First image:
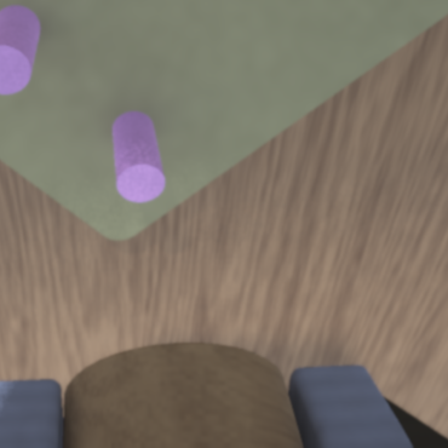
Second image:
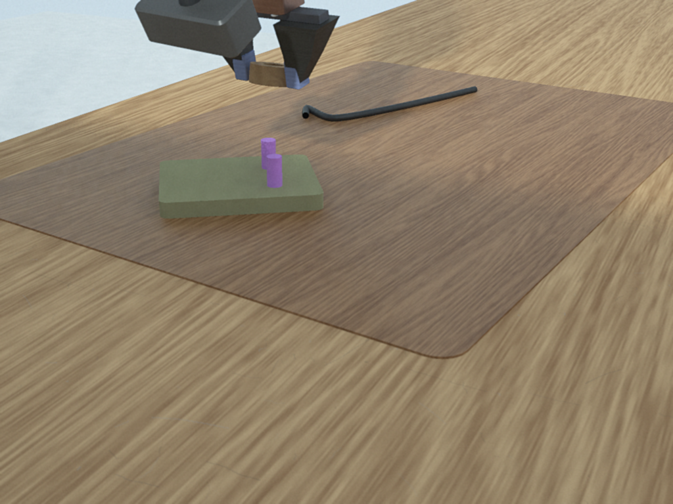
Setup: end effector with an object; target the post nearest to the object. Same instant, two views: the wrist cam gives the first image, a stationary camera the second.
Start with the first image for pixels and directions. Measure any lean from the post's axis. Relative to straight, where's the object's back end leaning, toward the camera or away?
It's leaning away from the camera.

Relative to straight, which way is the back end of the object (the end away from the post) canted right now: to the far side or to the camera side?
Far side

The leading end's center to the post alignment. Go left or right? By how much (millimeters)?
0.3 mm left

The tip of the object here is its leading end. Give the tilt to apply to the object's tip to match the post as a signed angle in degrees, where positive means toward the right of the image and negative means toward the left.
-2°

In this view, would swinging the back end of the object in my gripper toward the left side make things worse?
Yes

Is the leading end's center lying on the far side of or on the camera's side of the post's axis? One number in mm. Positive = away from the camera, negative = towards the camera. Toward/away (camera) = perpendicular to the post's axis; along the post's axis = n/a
7.6

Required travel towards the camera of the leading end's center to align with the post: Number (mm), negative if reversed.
7.6

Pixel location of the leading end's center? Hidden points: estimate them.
(173, 392)

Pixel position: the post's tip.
(140, 183)

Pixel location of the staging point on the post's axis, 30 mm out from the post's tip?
(161, 329)

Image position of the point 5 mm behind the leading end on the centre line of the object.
(178, 436)

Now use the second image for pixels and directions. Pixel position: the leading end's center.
(272, 83)

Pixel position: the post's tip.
(268, 139)

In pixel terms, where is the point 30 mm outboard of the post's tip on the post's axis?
(267, 93)

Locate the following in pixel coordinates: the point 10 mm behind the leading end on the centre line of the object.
(273, 67)

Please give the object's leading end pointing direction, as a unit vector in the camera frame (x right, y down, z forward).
[-0.10, 0.95, 0.29]

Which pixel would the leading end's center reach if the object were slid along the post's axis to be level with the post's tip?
(273, 136)

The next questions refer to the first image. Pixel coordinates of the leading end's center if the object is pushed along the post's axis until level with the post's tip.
(146, 212)
